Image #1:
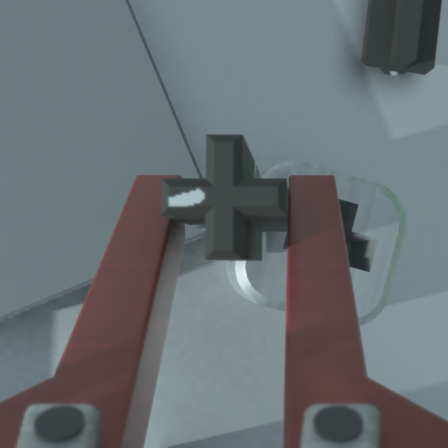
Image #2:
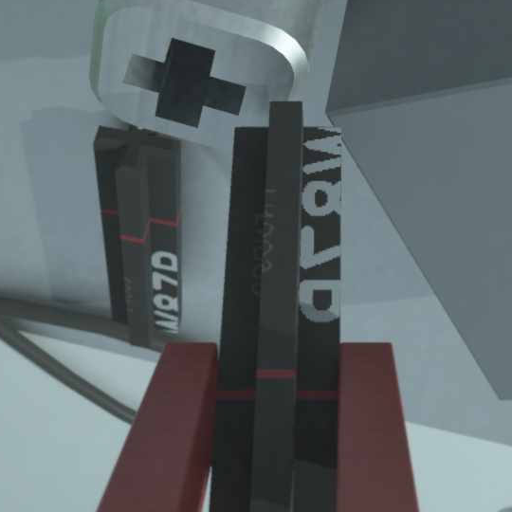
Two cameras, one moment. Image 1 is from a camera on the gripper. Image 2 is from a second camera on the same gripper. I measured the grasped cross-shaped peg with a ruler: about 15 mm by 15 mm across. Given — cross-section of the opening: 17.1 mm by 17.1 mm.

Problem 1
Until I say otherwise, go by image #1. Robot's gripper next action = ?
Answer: Tilt the grasped cross-shaped peg's back end 8° right, pivoting on its tip. Twist it 15° clockwise, as seen from its back end. Shift the grasped cross-shaped peg 15.3 mm right and 4.2 mm down in the image. Then guide it straight in.
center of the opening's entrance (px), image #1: (330, 243)
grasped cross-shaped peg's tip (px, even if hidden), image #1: (250, 219)
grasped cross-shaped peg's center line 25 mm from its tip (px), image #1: (242, 213)
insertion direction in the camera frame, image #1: [-0.14, 0.09, 0.99]
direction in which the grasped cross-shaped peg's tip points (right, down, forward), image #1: [0.00, 0.09, 1.00]
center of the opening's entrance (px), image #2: (183, 84)
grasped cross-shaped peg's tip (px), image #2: (288, 132)
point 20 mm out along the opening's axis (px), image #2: (151, 195)
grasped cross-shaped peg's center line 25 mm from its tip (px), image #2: (283, 277)
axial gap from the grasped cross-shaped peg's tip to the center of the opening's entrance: 3.0 mm
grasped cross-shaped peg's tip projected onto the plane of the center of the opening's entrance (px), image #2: (292, 116)
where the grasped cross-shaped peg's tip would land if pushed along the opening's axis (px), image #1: (248, 220)

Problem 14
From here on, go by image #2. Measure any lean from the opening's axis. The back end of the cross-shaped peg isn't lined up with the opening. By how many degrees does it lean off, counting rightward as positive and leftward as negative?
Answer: +8°

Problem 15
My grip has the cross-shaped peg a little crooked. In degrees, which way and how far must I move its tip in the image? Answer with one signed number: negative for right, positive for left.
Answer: -8°
